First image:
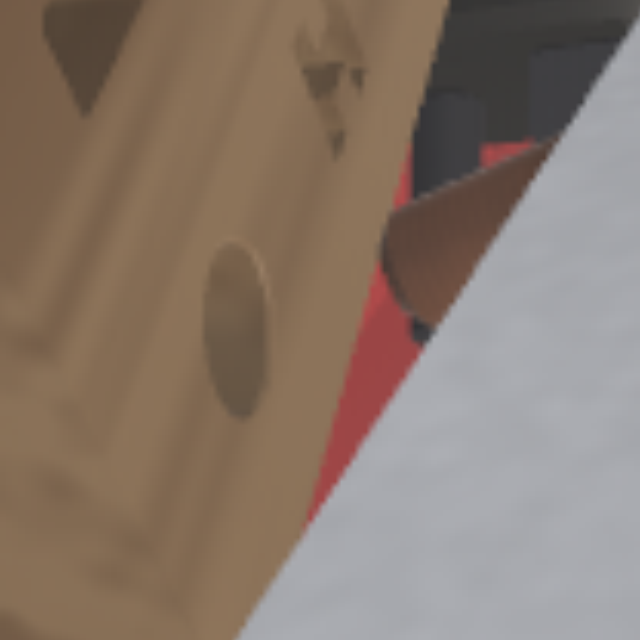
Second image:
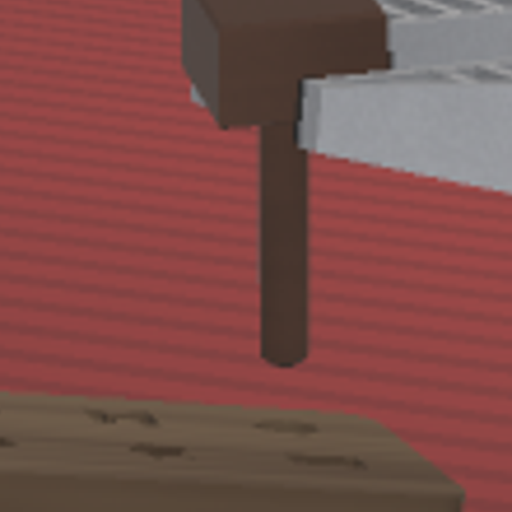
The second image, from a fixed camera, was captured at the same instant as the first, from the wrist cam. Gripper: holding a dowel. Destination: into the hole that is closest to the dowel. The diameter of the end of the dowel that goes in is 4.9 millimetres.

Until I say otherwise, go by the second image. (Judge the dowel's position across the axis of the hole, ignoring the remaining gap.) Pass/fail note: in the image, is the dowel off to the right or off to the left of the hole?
Off to the left
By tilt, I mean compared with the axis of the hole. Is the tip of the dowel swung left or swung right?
It's swung right.
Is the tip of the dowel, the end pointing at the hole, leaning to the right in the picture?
Yes
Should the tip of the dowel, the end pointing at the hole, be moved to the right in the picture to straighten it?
No
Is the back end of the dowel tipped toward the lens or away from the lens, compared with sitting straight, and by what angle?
Toward the lens, 14°
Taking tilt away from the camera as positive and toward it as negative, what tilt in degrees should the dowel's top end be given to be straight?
+14°
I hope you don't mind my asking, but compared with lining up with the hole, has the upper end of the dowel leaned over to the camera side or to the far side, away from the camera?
Camera side
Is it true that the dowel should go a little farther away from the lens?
Yes
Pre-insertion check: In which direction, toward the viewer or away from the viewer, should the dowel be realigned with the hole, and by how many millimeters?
Away from the viewer, 1 mm
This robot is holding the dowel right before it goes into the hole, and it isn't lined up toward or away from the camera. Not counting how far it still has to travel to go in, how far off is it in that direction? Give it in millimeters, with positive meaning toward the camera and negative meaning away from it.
+1 mm
